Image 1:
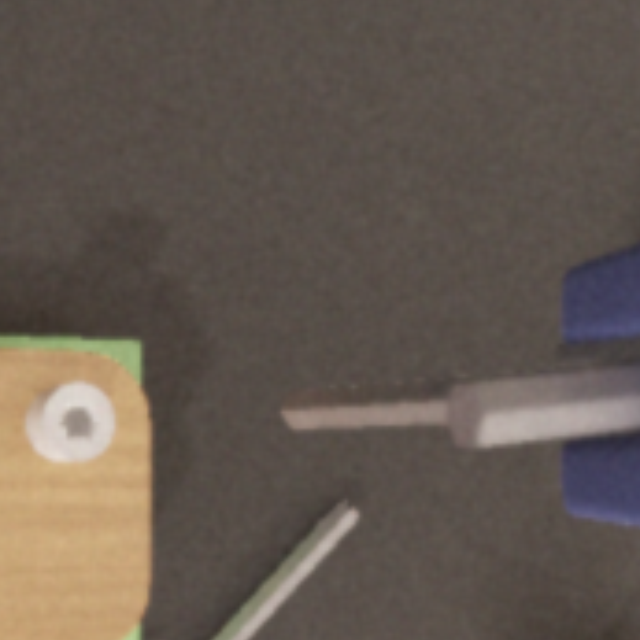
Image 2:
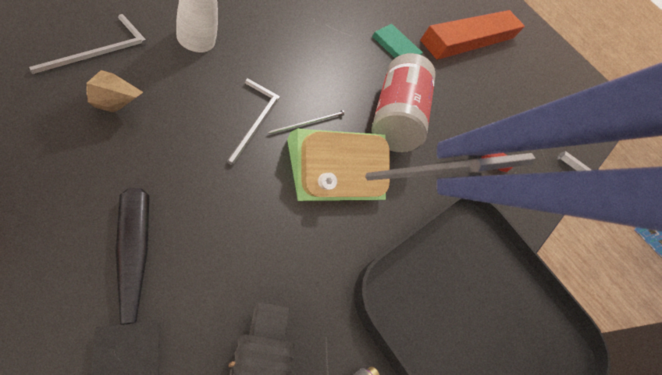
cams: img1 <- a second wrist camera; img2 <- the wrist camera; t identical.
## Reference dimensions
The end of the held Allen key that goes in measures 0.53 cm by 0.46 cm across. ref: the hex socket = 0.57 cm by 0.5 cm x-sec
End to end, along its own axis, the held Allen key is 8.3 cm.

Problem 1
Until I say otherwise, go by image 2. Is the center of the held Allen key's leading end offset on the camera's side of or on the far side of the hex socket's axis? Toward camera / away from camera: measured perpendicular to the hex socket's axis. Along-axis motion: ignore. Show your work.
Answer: Image 2: leading end at [368, 176], hex socket at [329, 181]
Image 1: leading end at [298, 409], hex socket at [79, 421]
Let g be the gap along the axis, d the offset away from image 2's camera, and s the offset downward in image 2
s ≈ -0.8 mm
In image 2 it looks 22.4 mm out along the axis: 0.4 g + 0.91 d = 22.4
In image 1 it looks 26.9 mm out along the axis: 0.38 g - 0.92 d + 0.01 s = 26.9
Solving: g = 63.2 mm, d = -3.2 mm
Final answer: Camera's side

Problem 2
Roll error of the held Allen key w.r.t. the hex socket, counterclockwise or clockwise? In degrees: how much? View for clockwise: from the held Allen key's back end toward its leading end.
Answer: Counterclockwise, 7 degrees

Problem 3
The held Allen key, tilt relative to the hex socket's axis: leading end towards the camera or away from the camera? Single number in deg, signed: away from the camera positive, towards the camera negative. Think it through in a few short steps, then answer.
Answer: Leading end at [368, 176]
50 mm back along its center line: [427, 170]
If it were straight, that would be at [424, 171]
The difference has a component of 3.1 px away from the camera
At about 1.8 px/mm, that's 3.1 / 1.8 = 1.7 mm
Its back end leans asin(1.7 / 50) = 2° that way, so its leading end points towards the camera
Final answer: -2
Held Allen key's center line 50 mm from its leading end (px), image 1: [542, 394]
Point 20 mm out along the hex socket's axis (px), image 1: [131, 417]
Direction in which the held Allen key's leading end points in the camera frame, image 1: [-0.33, -0.02, 0.94]
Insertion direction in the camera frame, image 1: [-0.36, -0.01, 0.93]
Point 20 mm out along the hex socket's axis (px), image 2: [341, 180]
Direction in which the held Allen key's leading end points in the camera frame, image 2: [-0.43, 0.02, 0.90]
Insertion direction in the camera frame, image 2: [-0.40, 0.01, 0.92]
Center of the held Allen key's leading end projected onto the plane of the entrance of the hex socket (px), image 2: [325, 180]
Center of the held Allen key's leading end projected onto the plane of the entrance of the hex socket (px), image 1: [98, 425]
